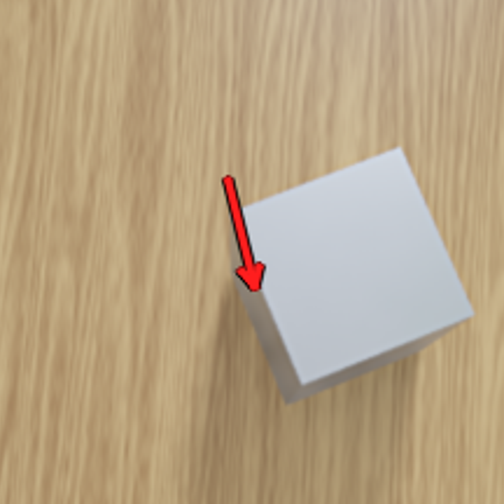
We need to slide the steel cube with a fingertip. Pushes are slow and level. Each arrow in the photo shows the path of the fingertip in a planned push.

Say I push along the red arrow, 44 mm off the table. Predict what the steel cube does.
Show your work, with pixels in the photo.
The push goes from (227, 179) to (254, 286).
In the photo, it goes mostly down.
The center of mass is at (337, 290). Projected to the push's height, it's at (342, 280).
The push's line passes left of the center of mass.
Pushing down, left of the center of mass, turns it counterclockwise.
Answer: It slides, and turns counterclockwise by about 40° (seen from above).
